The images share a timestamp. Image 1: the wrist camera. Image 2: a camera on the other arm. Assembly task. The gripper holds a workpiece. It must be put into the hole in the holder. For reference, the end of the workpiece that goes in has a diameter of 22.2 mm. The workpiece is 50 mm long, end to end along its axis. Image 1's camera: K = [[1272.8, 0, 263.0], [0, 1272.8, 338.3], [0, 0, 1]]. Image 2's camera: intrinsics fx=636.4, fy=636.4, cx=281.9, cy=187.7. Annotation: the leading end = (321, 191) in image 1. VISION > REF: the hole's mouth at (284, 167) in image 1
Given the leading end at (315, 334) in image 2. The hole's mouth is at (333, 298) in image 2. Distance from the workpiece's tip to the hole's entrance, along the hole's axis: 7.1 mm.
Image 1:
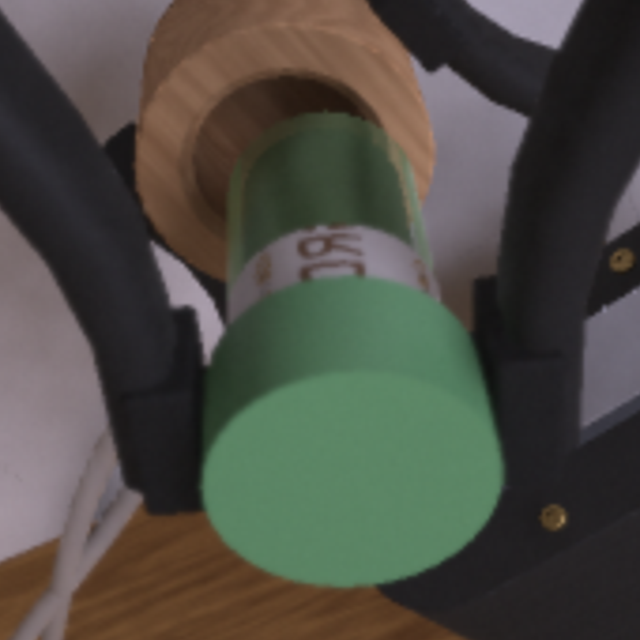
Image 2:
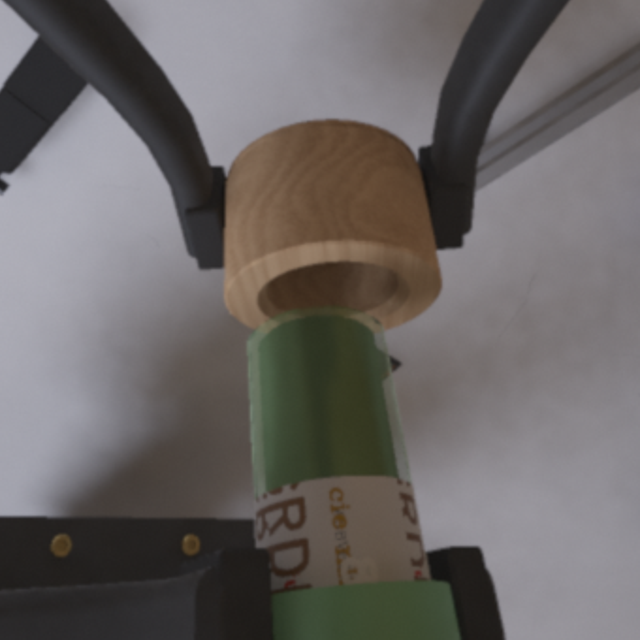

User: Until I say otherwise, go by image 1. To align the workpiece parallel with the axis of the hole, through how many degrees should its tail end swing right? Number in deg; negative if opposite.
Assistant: 1
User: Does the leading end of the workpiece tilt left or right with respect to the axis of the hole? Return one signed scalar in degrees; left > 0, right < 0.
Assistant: -1
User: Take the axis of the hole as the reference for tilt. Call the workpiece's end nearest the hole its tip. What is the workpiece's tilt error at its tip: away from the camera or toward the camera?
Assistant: The tip is off by 2° toward the camera.
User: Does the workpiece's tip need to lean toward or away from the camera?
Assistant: It needs to lean away from the camera.
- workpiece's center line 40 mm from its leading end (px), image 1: (344, 413)
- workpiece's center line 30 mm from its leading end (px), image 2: (338, 541)
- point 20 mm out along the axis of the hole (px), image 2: (344, 417)
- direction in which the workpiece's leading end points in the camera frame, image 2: [-0.07, -0.79, 0.61]
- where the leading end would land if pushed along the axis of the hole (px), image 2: (312, 294)
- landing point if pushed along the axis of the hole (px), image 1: (317, 163)
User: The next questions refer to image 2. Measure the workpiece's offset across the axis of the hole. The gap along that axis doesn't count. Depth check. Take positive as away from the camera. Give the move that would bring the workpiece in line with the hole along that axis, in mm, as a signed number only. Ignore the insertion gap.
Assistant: +2
